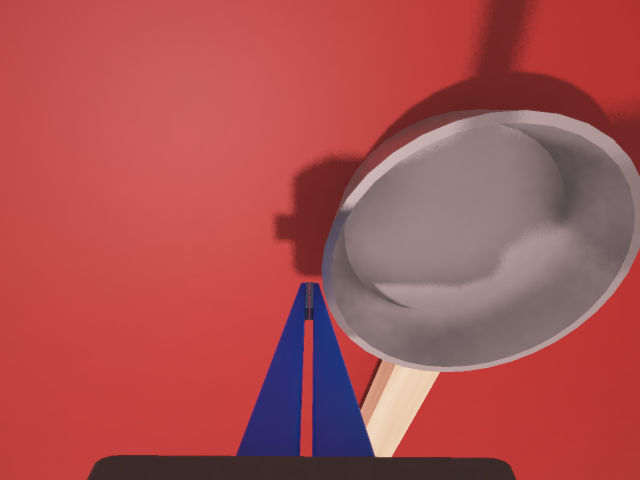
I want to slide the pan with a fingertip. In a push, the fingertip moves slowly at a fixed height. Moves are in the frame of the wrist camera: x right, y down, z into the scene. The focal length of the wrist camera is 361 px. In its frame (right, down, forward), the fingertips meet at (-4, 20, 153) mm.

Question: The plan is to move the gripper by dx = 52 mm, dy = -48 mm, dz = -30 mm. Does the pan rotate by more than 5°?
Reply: Yes.

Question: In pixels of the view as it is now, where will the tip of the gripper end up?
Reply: (458, 157)

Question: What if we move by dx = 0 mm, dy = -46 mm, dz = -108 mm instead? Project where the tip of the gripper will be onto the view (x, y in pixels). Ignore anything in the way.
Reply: (284, 32)
